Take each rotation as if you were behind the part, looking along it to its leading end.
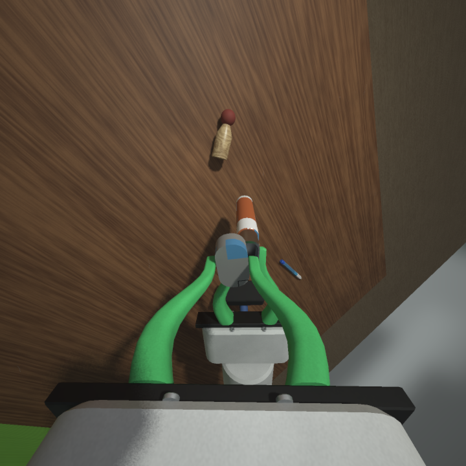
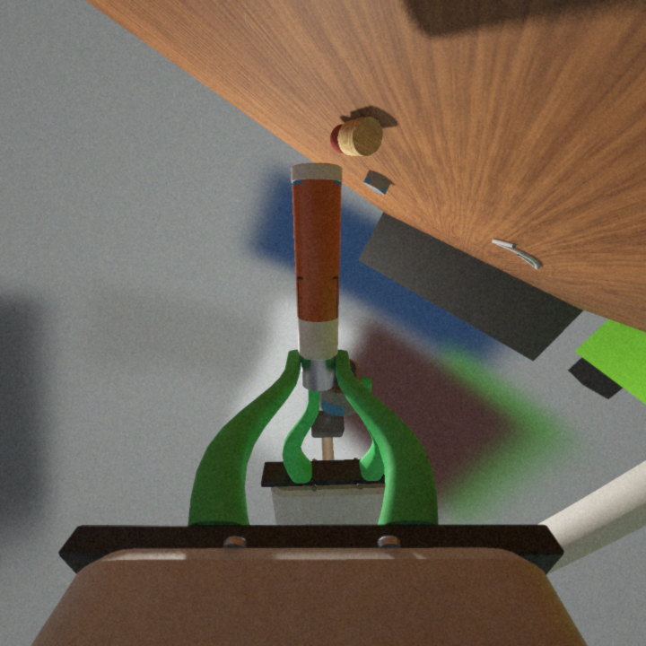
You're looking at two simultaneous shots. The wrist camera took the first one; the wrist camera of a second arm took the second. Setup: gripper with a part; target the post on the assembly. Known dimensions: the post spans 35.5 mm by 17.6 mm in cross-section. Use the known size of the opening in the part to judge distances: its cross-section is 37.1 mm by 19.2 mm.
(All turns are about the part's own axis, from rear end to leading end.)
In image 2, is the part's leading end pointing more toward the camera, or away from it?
Toward
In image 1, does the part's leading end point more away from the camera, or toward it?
Away
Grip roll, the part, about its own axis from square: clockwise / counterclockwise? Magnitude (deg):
6 degrees counterclockwise
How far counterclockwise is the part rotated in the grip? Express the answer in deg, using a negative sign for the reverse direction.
+6
